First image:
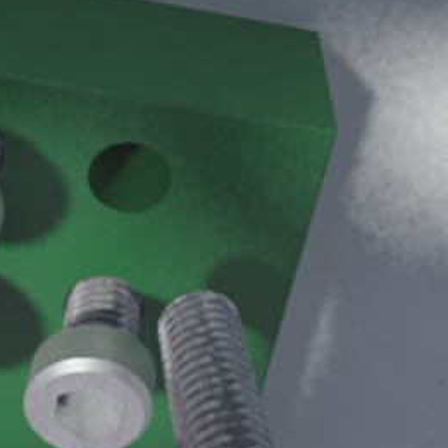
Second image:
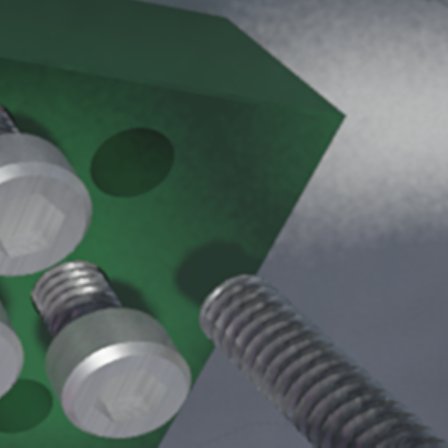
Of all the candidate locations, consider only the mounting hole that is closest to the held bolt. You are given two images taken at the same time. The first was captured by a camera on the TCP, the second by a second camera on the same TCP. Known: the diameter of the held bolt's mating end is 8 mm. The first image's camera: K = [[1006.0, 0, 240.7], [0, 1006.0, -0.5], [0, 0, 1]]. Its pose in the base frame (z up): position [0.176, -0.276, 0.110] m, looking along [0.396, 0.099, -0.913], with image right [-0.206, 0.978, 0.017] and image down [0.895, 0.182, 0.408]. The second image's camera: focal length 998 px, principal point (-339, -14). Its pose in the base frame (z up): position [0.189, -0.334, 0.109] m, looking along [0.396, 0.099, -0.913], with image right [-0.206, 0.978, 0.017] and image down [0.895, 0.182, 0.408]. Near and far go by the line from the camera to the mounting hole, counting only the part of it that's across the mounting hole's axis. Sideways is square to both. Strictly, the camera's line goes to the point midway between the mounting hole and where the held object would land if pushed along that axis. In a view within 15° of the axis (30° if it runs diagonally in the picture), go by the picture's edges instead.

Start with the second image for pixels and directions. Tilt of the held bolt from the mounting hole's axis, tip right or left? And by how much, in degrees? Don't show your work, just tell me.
8° left
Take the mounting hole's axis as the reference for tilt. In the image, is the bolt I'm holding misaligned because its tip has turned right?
No
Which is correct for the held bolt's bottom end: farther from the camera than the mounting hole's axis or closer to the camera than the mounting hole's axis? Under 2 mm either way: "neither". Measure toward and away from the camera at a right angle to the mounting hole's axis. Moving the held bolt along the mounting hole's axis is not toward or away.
Farther
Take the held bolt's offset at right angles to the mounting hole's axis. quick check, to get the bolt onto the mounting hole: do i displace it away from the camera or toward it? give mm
toward the camera, 12 mm
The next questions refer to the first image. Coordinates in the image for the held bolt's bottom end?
(198, 321)
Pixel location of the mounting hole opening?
(129, 178)
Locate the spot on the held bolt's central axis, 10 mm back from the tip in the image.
(214, 399)
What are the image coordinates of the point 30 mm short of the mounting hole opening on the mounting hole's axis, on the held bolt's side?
(95, 406)
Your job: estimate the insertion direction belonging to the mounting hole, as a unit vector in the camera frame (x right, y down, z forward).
[-0.02, -0.41, 0.91]
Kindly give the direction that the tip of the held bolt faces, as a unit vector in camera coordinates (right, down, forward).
[-0.18, -0.39, 0.90]
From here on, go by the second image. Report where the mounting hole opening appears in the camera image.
(132, 163)
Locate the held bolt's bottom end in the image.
(233, 305)
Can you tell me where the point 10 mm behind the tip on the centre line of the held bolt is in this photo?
(313, 382)
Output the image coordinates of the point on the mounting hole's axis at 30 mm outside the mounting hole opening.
(309, 389)
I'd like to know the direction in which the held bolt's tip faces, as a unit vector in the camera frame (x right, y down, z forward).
[-0.18, -0.39, 0.90]
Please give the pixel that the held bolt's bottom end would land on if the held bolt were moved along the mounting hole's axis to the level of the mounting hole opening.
(180, 236)
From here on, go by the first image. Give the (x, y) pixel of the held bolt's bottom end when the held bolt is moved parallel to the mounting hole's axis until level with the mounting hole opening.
(200, 252)
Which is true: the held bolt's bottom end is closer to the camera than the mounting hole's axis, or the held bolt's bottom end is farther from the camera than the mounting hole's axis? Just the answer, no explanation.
Farther
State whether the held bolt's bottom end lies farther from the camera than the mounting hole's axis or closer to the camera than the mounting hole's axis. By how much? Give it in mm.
9 mm farther
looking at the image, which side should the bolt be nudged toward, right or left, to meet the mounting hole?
left
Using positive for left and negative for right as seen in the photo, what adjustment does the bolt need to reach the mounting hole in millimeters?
+8 mm
